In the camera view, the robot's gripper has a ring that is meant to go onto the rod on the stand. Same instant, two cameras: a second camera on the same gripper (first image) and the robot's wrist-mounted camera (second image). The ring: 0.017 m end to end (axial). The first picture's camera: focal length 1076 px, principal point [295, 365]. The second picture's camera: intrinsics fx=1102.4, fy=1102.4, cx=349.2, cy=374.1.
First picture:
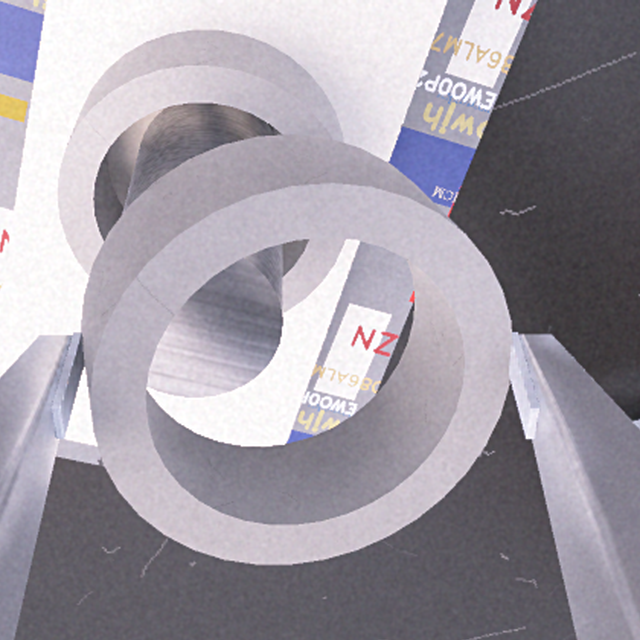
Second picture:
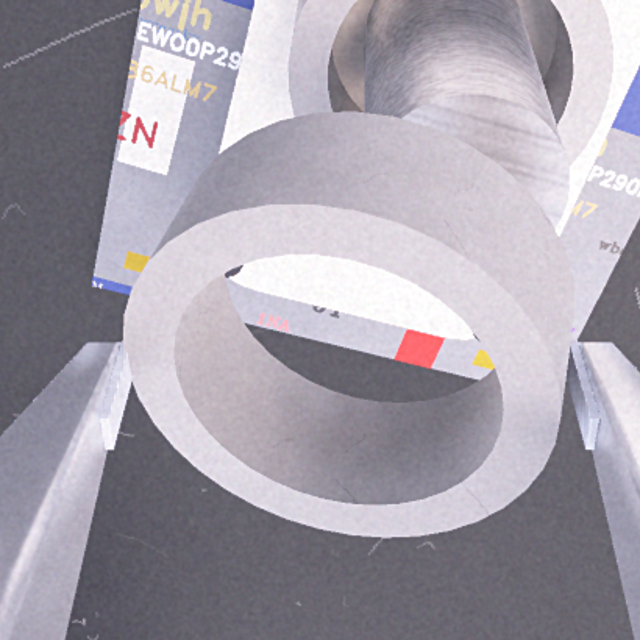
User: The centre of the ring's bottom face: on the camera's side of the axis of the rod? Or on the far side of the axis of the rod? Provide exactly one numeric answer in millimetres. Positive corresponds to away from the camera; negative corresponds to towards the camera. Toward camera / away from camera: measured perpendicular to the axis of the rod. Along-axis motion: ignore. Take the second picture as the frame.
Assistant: 6.1
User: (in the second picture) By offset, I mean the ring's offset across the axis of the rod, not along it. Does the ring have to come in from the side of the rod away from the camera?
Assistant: Yes
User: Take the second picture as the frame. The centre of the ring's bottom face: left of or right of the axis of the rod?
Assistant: left
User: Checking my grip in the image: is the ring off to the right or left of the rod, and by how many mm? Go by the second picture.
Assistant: Left, 12.3 mm
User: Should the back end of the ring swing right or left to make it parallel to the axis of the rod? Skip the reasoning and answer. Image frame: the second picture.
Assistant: right
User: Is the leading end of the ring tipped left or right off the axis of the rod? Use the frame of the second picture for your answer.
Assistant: right
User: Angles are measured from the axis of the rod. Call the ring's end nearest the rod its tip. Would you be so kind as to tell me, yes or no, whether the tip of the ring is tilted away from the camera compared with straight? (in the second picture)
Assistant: No
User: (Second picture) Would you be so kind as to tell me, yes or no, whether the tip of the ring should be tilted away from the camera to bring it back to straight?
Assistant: Yes
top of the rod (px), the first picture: [191, 323]
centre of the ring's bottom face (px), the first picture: [276, 322]
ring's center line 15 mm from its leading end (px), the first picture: [304, 380]
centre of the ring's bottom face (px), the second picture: [370, 291]
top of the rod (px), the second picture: [466, 191]
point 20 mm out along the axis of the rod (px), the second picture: [479, 280]
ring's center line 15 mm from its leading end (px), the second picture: [340, 377]
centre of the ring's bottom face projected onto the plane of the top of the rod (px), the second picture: [370, 242]
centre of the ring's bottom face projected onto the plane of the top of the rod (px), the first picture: [276, 276]
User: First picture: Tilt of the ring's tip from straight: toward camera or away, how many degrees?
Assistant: Away, 7.1°
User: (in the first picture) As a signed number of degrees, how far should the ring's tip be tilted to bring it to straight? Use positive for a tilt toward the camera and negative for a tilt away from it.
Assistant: +7.1°
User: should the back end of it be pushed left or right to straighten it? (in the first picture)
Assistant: left
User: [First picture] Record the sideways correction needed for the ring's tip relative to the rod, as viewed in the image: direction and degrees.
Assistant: Right, 11.8°
